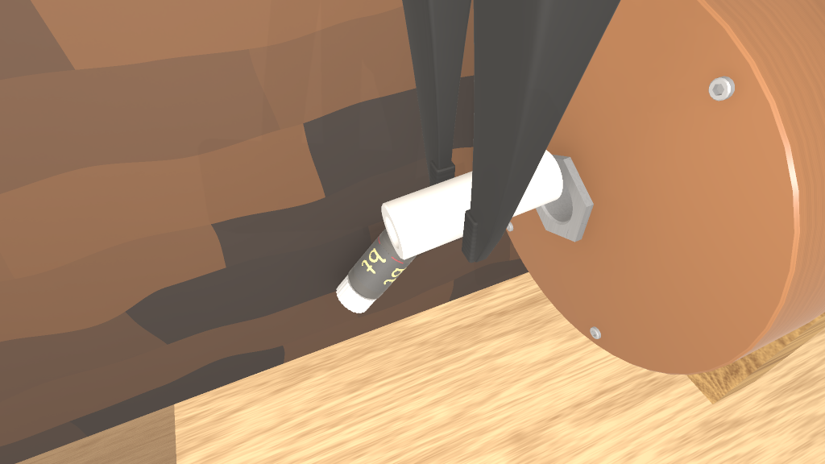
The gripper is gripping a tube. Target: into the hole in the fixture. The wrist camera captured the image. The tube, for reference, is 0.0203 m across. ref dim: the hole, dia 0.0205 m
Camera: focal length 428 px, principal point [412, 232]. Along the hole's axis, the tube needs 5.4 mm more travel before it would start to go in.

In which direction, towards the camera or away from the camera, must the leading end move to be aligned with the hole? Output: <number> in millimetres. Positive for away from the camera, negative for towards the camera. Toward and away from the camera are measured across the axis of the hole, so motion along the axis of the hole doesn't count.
+8.9

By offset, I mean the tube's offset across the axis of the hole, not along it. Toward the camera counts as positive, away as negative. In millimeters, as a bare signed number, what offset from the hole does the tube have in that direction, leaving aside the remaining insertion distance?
8.9

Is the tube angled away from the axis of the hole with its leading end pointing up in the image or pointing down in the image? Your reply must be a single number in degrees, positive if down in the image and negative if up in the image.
-1

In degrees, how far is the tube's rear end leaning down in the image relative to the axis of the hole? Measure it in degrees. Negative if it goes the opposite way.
+1

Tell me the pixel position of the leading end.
[544, 174]

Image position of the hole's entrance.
[553, 197]

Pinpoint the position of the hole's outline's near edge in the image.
[568, 193]

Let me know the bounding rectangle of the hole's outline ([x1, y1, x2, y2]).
[538, 172, 571, 222]

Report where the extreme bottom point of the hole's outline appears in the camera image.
[562, 222]

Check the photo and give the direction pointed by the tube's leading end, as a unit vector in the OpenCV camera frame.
[0.91, -0.35, 0.21]

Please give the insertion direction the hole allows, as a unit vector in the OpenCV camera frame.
[0.92, -0.33, 0.22]

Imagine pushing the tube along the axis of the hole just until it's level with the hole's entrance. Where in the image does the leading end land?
[557, 169]

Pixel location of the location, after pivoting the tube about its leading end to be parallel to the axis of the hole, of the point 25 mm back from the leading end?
[484, 196]

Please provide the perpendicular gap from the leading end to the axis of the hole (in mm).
12.9
